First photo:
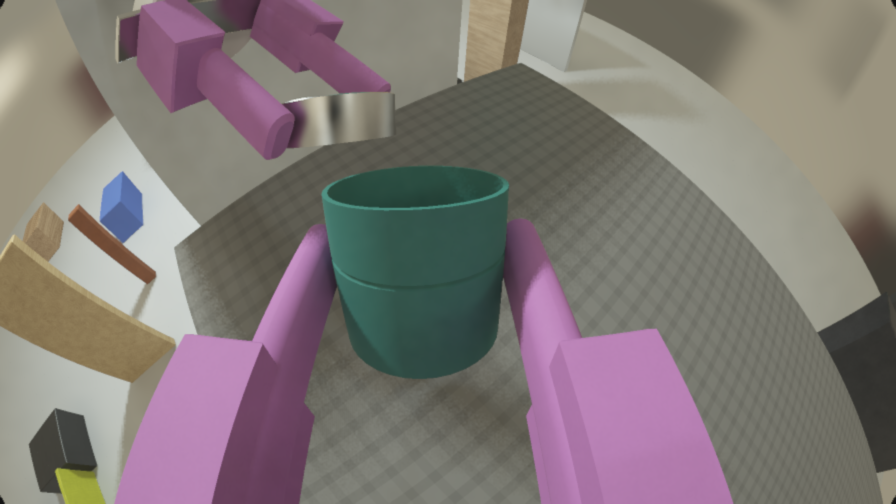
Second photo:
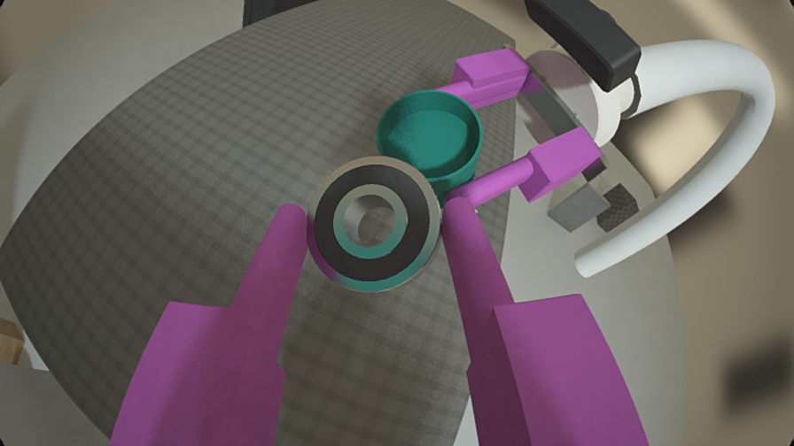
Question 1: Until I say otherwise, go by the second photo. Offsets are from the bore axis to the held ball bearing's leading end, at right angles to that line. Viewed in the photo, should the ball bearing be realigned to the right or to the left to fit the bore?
Right
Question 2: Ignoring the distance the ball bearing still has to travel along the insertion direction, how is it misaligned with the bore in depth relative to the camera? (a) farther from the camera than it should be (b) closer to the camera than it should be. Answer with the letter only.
b
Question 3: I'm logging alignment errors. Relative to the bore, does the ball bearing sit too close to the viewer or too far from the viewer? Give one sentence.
It sits too close to the viewer.
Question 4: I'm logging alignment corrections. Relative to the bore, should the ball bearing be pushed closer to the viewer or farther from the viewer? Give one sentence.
It should be pushed farther from the viewer.
